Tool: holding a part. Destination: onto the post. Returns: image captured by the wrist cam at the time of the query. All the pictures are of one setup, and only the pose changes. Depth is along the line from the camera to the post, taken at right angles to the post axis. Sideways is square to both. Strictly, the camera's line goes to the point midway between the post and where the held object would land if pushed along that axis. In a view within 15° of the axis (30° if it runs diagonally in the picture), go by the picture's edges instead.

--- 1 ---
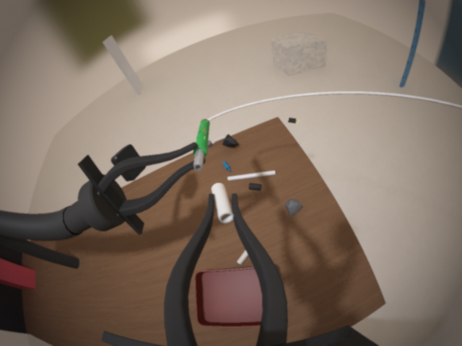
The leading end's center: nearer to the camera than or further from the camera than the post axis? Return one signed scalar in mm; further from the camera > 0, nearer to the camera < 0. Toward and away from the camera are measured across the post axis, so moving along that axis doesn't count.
20.0
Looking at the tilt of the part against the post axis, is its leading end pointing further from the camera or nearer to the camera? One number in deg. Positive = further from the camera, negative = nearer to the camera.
-2.5
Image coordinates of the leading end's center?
[218, 188]
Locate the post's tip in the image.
[197, 167]
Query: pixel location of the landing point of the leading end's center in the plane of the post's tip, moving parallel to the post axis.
[218, 187]
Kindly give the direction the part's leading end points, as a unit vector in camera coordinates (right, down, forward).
[-0.23, -0.57, 0.79]

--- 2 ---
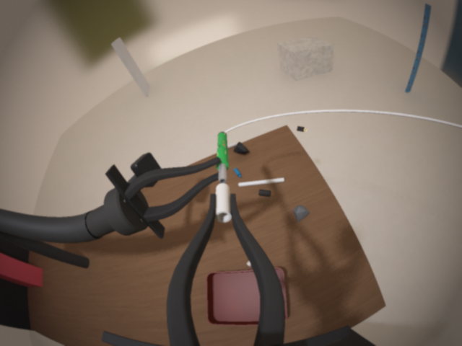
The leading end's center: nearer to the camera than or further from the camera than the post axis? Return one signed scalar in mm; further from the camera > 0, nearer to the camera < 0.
0.0
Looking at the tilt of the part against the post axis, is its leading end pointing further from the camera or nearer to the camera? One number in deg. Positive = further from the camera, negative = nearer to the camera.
0.0
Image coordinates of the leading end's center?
[222, 188]
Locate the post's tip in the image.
[222, 181]
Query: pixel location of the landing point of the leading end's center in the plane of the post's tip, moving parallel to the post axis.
[222, 181]
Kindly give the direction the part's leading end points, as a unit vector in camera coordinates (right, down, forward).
[-0.04, -0.52, 0.85]

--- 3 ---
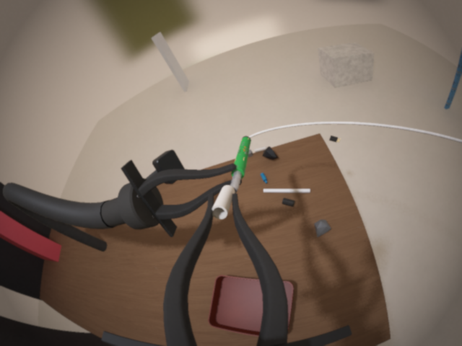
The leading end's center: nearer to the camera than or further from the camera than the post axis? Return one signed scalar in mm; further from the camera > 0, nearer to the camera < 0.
1.4
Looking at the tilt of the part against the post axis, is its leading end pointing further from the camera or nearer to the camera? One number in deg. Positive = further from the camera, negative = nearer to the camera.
9.7
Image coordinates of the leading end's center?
[228, 191]
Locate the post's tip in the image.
[233, 190]
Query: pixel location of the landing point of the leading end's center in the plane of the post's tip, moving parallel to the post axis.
[228, 190]
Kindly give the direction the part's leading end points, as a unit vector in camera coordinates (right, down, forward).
[0.17, -0.36, 0.92]

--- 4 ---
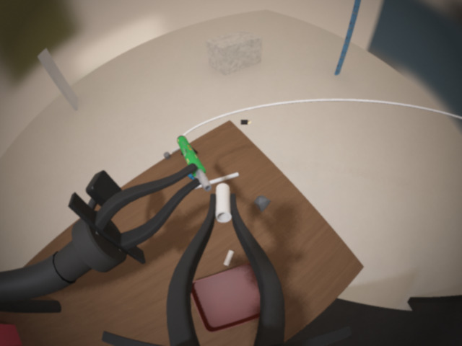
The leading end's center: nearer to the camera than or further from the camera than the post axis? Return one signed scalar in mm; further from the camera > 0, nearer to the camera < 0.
6.9
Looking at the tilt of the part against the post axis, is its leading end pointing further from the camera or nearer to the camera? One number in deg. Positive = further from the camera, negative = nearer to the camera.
9.6
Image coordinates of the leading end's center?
[222, 188]
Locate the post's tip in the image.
[208, 188]
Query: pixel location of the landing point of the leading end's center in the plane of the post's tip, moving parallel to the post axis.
[221, 186]
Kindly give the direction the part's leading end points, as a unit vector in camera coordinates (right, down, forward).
[-0.04, -0.52, 0.85]

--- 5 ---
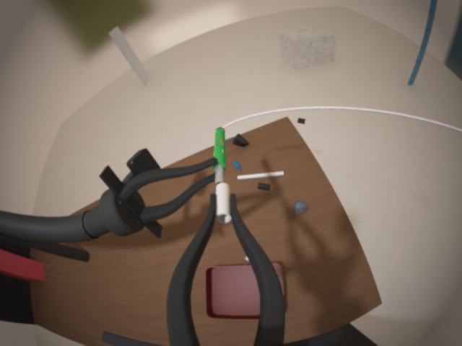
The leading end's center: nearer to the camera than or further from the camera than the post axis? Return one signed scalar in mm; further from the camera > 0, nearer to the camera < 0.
0.3
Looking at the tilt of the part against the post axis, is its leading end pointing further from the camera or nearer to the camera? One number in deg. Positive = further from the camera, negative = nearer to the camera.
-0.1
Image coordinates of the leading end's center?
[222, 187]
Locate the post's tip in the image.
[219, 184]
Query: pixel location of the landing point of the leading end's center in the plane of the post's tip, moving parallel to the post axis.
[222, 184]
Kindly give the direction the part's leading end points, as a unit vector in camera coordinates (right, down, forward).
[-0.04, -0.58, 0.81]
